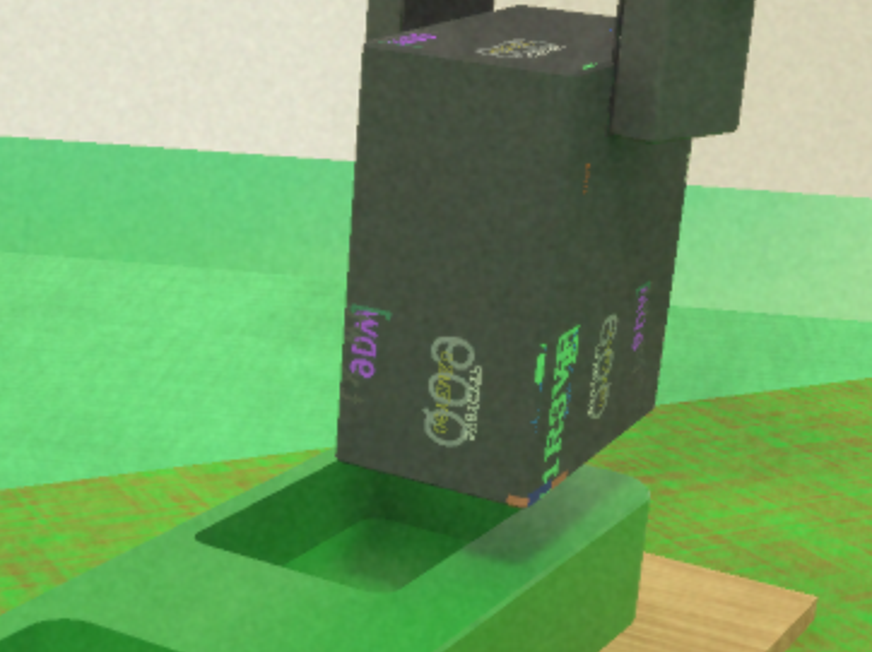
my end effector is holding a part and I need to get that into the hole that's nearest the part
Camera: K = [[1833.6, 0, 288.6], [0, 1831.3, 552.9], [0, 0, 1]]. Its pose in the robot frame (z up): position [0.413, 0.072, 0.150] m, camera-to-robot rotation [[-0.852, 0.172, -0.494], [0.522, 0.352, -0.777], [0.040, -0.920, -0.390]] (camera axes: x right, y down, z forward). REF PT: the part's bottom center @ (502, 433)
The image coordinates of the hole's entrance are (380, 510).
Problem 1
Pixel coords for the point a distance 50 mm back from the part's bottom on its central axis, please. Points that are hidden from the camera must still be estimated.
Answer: (532, 146)
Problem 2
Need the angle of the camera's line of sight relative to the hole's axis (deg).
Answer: 68.5 degrees
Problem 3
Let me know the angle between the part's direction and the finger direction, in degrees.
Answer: 1.6 degrees
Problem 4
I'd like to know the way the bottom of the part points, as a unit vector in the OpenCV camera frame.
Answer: [-0.05, 0.91, 0.41]
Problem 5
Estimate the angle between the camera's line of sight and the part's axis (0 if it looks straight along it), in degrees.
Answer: 69.8 degrees
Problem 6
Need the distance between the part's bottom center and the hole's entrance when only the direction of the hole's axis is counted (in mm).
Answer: 15 mm
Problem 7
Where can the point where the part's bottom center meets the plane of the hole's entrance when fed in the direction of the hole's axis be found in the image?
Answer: (494, 515)
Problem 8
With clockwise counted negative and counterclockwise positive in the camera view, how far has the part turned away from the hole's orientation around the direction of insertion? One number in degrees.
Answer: +2.6°
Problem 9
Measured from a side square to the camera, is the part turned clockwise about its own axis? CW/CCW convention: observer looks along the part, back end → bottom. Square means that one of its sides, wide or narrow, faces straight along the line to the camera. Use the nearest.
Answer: yes
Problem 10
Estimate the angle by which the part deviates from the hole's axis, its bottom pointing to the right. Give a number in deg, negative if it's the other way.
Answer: -0.8
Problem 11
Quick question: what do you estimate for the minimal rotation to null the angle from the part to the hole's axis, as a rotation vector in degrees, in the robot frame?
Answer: [2, 0, 0]
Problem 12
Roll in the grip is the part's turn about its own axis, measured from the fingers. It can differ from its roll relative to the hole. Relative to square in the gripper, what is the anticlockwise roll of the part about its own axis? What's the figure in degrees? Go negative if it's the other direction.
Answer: 17.7
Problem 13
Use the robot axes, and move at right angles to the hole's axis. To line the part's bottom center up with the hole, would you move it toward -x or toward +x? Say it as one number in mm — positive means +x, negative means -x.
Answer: 17
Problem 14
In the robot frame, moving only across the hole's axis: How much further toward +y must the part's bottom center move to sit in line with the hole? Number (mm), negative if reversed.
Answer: -11
